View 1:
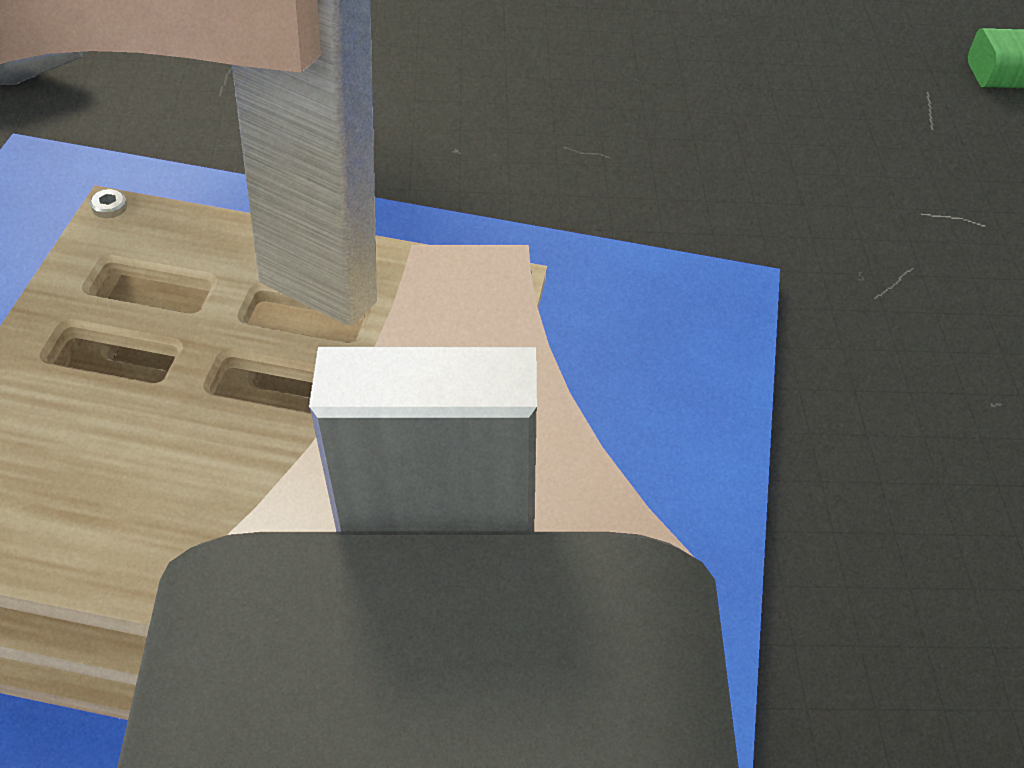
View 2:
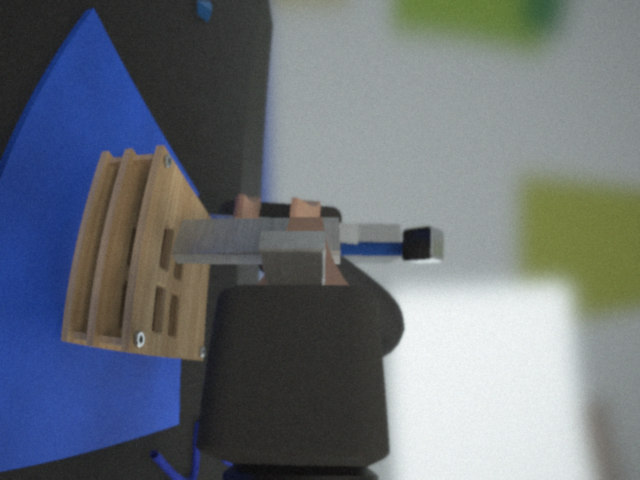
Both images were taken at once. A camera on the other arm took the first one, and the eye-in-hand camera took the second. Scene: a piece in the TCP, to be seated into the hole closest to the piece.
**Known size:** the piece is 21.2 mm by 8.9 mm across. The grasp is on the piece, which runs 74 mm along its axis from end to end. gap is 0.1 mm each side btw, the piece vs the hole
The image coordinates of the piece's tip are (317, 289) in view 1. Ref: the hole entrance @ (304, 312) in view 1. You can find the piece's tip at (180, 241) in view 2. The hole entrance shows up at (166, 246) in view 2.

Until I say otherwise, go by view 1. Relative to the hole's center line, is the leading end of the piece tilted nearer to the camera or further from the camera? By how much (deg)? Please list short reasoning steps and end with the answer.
If it were straight, the piece would be seen about 46° from end-on
It's seen about 46° from end-on
Its back end leans 46 - 46 = 0°
So: 0°
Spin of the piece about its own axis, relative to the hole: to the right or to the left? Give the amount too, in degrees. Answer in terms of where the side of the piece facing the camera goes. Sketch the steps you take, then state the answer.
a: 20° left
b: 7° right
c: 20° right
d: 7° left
Across its leading end, its midline runs from (270, 266) to (366, 312)
Matched to the hole, that would run from (260, 278) to (374, 299)
So it's rolled about 20° to the left
So: a
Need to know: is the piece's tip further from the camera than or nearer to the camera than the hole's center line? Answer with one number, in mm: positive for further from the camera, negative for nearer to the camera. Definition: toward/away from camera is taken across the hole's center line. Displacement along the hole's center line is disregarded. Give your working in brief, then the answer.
View 1: leading end at (317, 289), hole at (304, 312)
View 2: leading end at (180, 241), hole at (166, 246)
Let g be the gap along the axis, d the offset away from view 1's camera, and s the offset to the right in view 1
s ≈ 2.7 mm
In view 1 it looks 4.0 mm out along the axis: 0.7 g + 0.71 d - 0.01 s = 4.0
In view 2 it looks 6.4 mm out along the axis: 0.91 g - 0.42 d - 0.01 s = 6.4
Solving: g = 6.7 mm, d = -0.9 mm
So: -0.9
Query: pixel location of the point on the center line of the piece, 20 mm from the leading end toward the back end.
(311, 203)
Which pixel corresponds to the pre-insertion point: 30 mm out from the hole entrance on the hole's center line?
(292, 185)
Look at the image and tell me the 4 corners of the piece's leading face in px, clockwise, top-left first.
(255, 280), (285, 252), (380, 298), (351, 327)
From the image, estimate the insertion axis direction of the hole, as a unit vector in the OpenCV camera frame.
[-0.07, 0.66, 0.75]
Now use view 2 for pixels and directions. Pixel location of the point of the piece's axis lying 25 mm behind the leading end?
(230, 240)
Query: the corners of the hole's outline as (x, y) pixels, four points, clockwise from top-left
(166, 222), (173, 229), (167, 271), (159, 265)
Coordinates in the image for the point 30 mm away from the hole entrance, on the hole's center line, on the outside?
(226, 246)
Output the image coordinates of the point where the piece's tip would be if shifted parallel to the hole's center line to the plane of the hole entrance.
(167, 241)
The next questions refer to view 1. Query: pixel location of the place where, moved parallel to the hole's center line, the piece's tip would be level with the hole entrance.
(319, 314)
